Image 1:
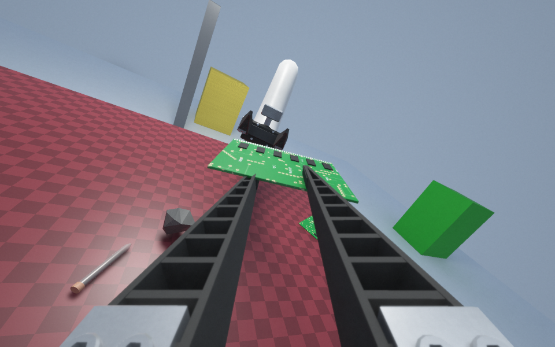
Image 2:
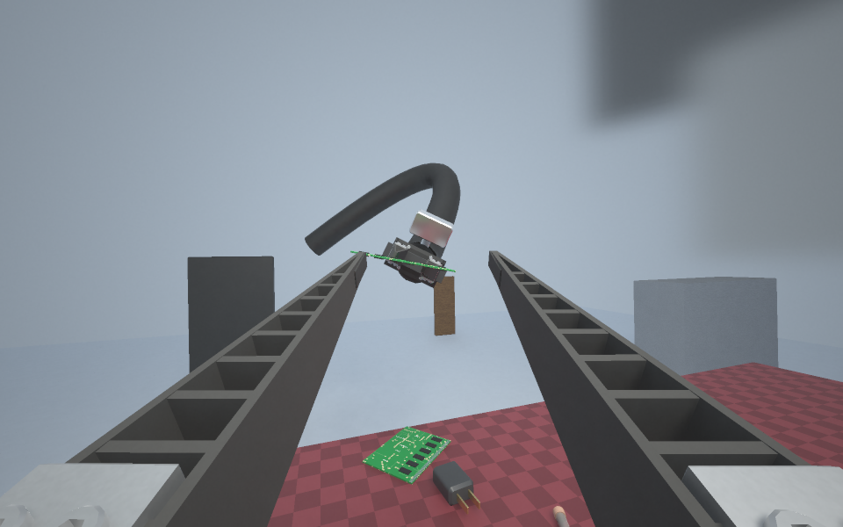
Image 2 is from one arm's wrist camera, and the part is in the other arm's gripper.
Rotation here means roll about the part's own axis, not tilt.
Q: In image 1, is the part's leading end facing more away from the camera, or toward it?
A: away

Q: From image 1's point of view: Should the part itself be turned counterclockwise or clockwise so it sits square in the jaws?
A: counterclockwise

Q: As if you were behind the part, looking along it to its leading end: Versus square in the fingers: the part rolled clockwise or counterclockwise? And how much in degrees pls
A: clockwise, 15.2 degrees

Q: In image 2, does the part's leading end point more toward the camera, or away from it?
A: toward
